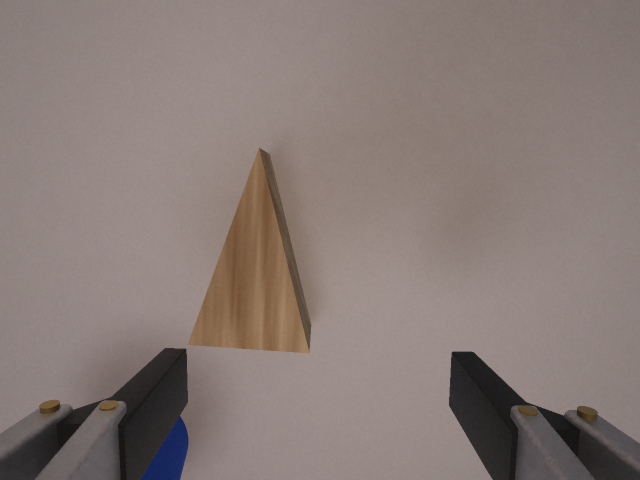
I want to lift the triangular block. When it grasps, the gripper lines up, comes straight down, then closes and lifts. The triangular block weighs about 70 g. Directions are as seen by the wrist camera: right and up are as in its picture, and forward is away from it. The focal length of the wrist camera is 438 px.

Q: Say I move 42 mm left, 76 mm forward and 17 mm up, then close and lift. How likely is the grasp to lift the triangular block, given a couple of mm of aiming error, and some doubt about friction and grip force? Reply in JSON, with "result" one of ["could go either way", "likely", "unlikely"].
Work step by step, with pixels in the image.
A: Open fingertips: (151, 299) and (329, 302)
Their height above the table: 13 mm
Way in: clear.
The fingers overlap it by 29 mm from their tips.
Width at the pads: 56 mm
Once gripped, the pads press on it about 15° from head-on.
Weight: about 70 g
Center of mass: (258, 275), 16 mm horizontally from the middle of where it's gripped
The pads can hold that.
Answer: {"result": "likely"}

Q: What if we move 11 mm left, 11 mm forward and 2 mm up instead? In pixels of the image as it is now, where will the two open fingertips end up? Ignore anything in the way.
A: (167, 361) and (414, 364)

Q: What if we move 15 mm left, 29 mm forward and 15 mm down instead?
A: (173, 390) and (395, 393)

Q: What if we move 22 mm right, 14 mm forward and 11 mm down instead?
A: (253, 393) and (495, 396)

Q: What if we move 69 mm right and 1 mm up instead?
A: (376, 374) and (639, 377)

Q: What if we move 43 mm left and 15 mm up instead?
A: (68, 336) and (331, 339)

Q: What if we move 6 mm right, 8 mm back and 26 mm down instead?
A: (198, 457) and (474, 461)

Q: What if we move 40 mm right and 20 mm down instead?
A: (295, 431) and (558, 434)
